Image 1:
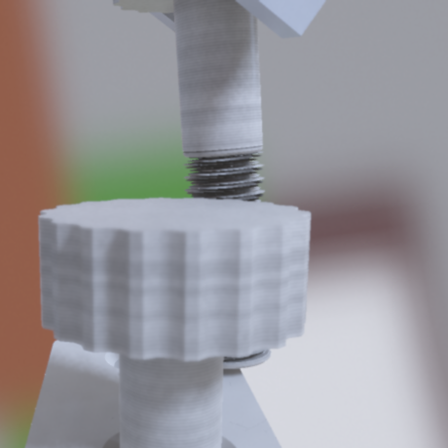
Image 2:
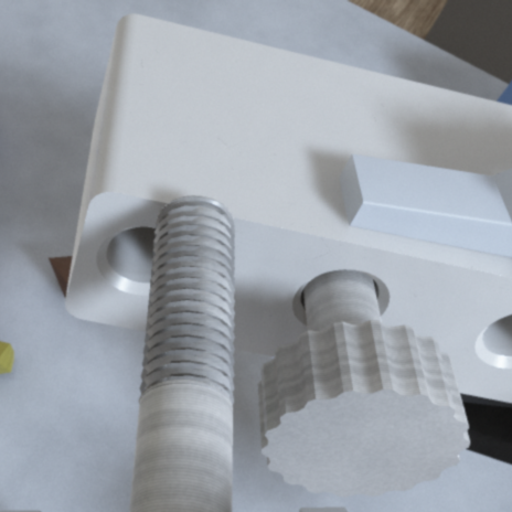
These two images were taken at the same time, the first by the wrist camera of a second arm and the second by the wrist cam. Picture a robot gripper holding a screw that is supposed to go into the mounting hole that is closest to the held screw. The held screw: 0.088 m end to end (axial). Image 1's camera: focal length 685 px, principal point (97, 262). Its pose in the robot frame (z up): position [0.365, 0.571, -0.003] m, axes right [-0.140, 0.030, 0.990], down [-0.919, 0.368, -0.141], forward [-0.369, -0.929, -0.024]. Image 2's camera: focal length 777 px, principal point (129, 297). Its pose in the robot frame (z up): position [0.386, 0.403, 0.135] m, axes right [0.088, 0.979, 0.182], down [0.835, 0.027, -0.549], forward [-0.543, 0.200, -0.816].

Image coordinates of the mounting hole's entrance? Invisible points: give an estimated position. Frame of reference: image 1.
(153, 356)

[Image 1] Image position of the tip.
(233, 356)

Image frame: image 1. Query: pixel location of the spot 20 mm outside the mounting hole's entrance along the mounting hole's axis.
(153, 267)

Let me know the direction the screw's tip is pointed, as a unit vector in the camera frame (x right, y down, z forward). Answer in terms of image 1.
[0.09, 0.98, 0.19]

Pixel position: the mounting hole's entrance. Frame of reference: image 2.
(145, 262)

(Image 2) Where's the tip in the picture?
(195, 221)

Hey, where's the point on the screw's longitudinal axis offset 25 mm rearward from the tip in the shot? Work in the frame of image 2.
(190, 321)

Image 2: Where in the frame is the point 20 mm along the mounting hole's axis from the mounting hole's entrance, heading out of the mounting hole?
(139, 333)

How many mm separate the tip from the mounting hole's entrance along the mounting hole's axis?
2.2 mm

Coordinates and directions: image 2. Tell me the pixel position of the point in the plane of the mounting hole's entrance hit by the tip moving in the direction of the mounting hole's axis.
(195, 214)

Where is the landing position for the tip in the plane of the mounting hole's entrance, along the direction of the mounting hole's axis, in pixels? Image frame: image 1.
(232, 366)

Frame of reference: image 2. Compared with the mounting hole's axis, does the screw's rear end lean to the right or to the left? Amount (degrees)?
left, 1.4°

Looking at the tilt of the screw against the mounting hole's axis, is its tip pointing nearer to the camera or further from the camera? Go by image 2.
nearer

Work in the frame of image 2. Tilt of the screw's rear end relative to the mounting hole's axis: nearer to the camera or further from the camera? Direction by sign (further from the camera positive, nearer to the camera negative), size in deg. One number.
4.0

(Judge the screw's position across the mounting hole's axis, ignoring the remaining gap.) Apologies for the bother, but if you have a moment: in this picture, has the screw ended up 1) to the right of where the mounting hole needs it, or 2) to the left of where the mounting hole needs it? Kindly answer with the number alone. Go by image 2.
1

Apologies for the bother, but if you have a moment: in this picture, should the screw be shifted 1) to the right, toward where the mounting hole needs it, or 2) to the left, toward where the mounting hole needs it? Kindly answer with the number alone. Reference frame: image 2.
2

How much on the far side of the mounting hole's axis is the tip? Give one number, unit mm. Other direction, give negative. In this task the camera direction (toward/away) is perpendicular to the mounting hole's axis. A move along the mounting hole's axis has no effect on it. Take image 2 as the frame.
-14.4
